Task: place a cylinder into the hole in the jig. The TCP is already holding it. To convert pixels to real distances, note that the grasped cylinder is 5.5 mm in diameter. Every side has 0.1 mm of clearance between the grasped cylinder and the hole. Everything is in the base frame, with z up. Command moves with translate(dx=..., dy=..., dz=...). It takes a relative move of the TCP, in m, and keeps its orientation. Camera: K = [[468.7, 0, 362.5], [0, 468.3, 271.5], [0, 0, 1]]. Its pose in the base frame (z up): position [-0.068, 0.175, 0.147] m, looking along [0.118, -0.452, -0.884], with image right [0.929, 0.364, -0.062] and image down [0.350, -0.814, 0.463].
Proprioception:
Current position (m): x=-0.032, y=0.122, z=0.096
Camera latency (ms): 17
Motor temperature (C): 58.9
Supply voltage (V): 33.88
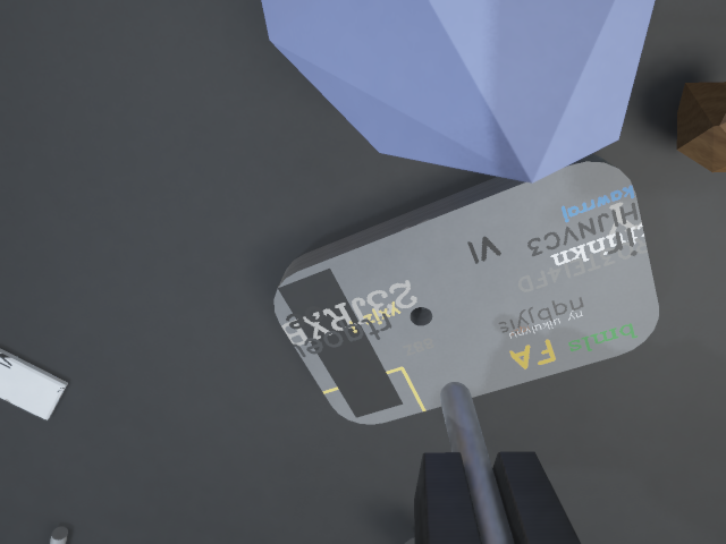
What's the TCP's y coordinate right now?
0.122

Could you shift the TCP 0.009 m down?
translate(dx=0.000, dy=0.000, dz=-0.009)
